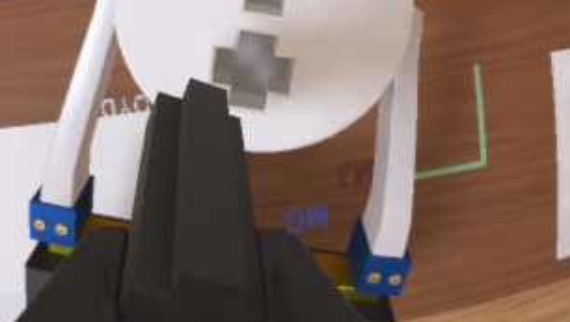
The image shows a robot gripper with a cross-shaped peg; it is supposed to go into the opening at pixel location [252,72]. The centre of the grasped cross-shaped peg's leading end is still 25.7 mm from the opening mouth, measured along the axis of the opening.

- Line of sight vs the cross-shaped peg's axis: 28°
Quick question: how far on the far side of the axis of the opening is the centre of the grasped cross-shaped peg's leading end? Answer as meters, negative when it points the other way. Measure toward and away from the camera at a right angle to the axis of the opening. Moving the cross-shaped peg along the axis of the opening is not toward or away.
0.0064
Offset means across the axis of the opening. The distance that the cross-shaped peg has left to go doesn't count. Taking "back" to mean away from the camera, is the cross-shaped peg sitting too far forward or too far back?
too far back
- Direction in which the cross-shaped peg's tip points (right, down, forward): [-0.01, -0.37, 0.93]
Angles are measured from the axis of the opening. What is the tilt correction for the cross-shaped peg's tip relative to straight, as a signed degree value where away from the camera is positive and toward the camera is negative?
+6°
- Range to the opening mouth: 16.3 cm
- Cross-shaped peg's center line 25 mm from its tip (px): (192, 175)
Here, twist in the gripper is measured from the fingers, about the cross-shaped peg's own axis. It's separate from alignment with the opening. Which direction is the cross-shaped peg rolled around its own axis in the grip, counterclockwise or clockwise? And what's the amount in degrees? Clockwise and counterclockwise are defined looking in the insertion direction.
19° clockwise
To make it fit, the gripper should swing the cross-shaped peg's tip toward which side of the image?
Right
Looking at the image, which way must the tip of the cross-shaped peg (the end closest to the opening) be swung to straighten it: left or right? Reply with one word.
right
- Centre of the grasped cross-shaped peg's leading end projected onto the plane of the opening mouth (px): (202, 86)
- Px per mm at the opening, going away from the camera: 3.4
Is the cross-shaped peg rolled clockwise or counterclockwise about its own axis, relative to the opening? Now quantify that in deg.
13° clockwise
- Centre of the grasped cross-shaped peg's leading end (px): (193, 118)
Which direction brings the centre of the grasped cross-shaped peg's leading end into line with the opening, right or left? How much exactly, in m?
0.0135 m right
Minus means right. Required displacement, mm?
-13.5 mm
